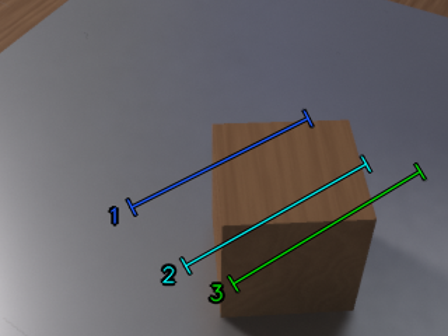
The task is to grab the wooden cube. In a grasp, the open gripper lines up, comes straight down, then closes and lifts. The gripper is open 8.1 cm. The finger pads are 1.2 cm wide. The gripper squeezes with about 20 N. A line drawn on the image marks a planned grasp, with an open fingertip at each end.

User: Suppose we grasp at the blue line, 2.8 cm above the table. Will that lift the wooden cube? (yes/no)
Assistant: no
